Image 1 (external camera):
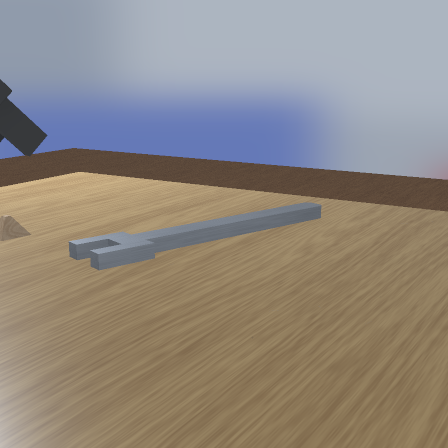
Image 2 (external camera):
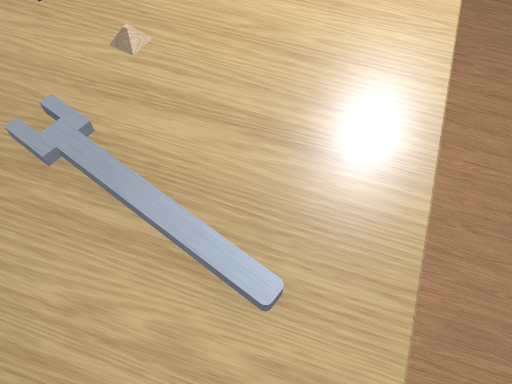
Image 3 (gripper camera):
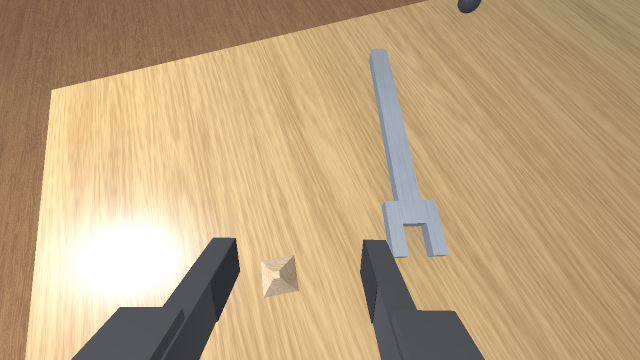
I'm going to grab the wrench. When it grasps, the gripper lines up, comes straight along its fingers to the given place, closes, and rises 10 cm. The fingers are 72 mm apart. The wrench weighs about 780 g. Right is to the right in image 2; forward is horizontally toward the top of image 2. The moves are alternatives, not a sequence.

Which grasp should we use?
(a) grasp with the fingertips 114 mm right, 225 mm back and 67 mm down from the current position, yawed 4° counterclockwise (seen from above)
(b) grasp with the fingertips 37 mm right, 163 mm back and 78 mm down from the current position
(b)

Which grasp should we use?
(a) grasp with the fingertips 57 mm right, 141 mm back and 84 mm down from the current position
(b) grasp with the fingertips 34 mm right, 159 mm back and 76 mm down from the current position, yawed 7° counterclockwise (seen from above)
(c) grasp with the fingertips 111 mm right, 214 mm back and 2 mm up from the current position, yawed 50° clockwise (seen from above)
(b)

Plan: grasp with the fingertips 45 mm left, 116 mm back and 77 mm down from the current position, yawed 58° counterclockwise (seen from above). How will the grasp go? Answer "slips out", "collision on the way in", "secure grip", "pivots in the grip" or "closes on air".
slips out

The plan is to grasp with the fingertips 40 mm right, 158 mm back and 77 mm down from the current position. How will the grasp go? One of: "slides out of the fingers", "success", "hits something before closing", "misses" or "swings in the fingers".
success

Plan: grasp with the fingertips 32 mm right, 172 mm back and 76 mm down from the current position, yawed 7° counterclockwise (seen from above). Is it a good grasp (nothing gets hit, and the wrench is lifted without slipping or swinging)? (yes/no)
yes

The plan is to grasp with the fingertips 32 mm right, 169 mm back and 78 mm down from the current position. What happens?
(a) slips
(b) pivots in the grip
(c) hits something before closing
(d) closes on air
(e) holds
e
